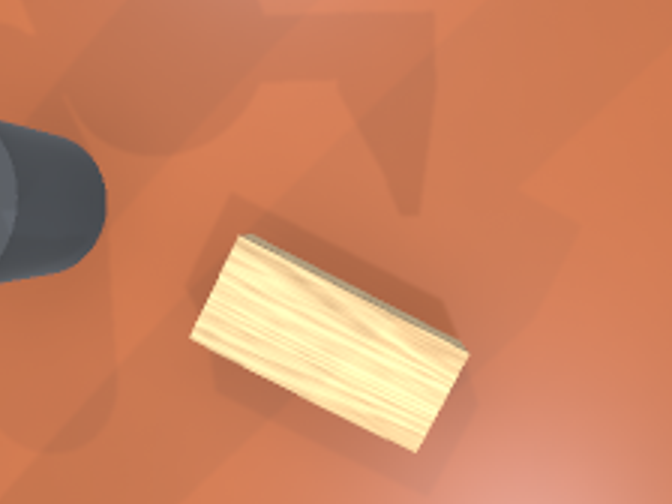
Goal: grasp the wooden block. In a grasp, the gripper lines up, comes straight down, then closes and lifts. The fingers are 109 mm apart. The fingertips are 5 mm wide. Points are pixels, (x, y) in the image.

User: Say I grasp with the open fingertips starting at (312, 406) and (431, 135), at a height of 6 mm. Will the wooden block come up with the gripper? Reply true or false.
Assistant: true
